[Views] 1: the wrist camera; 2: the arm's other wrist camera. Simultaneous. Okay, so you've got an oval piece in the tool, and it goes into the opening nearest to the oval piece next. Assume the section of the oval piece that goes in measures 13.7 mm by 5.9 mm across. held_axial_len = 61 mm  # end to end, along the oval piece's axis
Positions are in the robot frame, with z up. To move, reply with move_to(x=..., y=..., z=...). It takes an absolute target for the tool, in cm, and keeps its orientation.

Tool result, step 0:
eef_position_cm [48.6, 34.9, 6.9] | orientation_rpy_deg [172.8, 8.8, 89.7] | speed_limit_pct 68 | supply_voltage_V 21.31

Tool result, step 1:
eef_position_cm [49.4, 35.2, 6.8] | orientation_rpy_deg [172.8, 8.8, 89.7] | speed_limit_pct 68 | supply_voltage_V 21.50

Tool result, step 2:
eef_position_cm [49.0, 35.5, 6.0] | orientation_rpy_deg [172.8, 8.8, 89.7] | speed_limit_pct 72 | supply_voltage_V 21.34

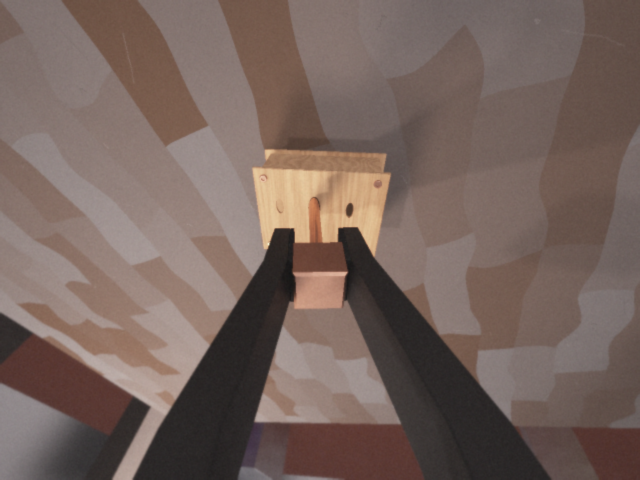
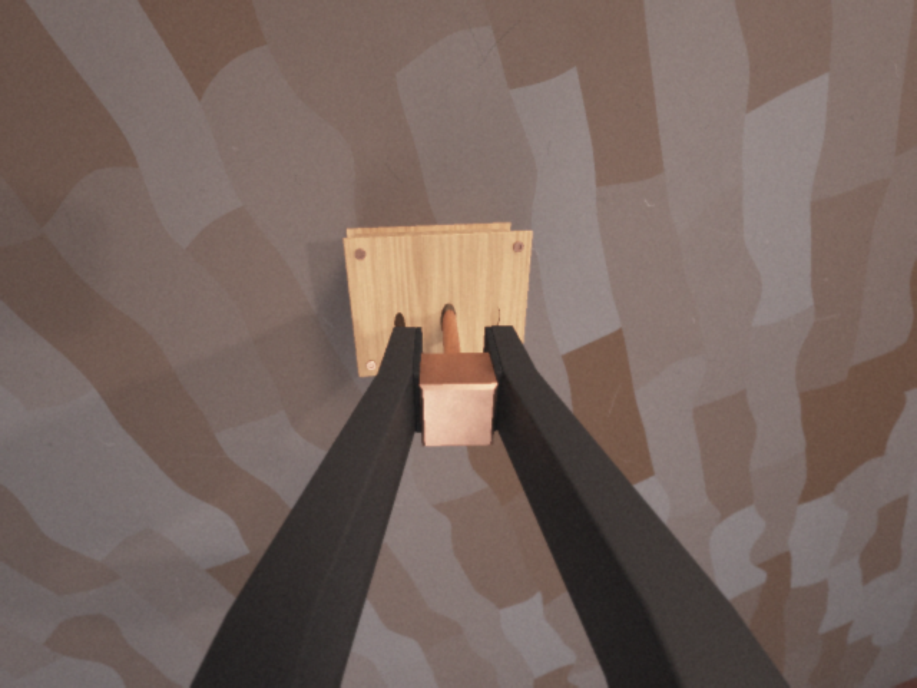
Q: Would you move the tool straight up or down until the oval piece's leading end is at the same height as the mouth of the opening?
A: move_to(x=49.0, y=35.5, z=5.8)
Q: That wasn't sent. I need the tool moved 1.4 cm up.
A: move_to(x=49.0, y=35.5, z=7.4)
